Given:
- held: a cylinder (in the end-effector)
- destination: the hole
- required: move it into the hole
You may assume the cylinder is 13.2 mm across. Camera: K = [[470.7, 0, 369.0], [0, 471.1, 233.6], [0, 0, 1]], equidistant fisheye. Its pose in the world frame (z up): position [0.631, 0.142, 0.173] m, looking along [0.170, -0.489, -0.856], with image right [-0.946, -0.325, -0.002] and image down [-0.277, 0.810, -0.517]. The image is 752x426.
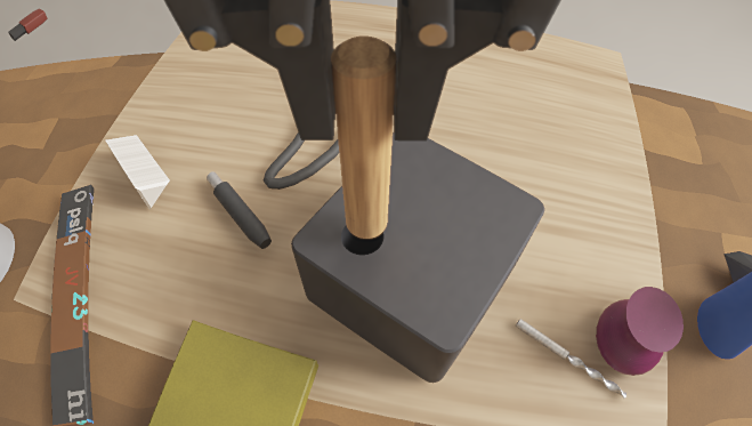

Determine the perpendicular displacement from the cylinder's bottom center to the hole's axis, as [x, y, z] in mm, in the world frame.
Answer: [0.8, 2.0, 0.0]
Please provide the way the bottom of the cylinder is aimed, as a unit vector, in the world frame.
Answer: [0.02, -0.06, -1.00]
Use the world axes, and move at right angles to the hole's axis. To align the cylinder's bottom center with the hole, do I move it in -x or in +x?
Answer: +x
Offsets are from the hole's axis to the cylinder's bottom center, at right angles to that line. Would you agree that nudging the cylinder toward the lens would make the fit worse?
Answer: No
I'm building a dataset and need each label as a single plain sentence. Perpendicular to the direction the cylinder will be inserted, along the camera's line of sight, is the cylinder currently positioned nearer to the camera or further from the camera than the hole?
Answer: It is positioned further from the camera.
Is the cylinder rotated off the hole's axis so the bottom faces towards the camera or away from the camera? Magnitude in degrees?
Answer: Away, 3.6°
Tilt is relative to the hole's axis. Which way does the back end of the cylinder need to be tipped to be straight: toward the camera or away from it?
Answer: The back end needs to be tipped away from the camera.
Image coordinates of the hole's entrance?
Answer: [362, 236]
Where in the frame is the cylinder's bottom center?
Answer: [366, 222]
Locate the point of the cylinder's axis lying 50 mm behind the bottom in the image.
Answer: [364, 117]
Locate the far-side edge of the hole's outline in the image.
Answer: [362, 218]
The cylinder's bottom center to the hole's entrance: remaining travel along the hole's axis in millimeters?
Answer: 5.8 mm
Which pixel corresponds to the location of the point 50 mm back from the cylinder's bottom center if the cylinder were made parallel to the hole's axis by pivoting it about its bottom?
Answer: [365, 108]
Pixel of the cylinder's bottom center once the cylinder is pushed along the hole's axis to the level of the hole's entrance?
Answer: [366, 231]
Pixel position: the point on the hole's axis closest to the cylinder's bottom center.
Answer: [362, 226]
